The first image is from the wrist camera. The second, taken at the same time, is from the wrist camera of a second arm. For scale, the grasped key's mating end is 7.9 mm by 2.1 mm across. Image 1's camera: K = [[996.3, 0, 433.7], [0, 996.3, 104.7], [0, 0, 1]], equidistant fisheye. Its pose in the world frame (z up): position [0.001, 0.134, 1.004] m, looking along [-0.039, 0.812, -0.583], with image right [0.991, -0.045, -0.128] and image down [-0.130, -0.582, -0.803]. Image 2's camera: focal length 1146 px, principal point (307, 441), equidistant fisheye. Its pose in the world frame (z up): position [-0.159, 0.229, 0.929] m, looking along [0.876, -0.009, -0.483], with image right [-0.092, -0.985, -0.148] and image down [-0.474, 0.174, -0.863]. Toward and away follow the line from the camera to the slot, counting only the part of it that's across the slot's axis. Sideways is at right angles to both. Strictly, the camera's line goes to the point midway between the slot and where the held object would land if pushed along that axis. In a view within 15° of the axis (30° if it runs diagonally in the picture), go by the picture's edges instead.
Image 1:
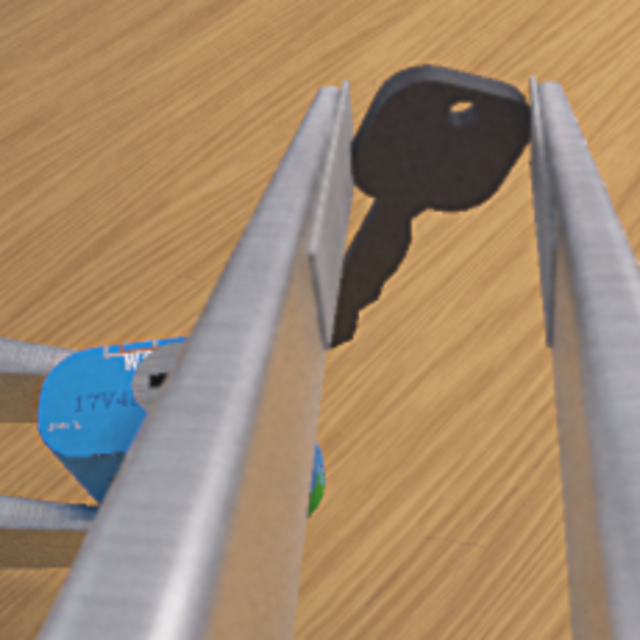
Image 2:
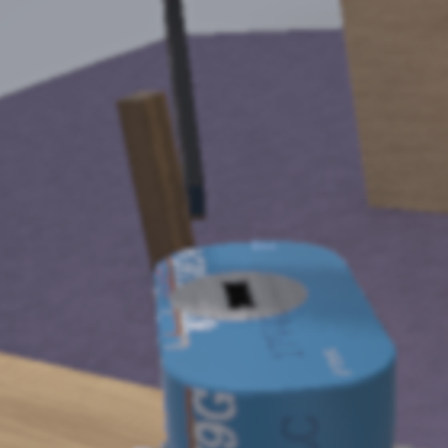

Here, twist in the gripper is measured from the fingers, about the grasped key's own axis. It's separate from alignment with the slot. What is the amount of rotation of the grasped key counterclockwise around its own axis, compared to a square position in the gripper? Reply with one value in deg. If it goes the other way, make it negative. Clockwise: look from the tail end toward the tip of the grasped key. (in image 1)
+11

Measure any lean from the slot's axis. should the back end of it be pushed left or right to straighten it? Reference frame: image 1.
left

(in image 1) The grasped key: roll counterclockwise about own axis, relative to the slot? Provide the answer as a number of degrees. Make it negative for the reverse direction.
+2
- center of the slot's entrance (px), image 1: (173, 379)
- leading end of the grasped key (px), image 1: (326, 342)
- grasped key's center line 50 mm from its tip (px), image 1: (461, 106)
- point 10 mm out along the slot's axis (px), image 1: (153, 345)
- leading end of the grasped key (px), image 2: (197, 218)
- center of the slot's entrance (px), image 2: (238, 295)
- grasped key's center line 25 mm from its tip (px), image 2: (174, 28)
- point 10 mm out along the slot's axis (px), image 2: (234, 198)
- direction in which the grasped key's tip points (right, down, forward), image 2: [0.14, 0.99, -0.04]
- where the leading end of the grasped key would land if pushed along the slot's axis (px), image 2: (198, 226)
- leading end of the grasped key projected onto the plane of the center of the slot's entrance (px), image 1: (327, 346)

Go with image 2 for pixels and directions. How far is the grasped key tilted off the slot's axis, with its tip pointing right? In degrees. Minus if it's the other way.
+5

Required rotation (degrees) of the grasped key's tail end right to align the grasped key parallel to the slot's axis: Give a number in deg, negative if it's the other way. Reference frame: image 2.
+5
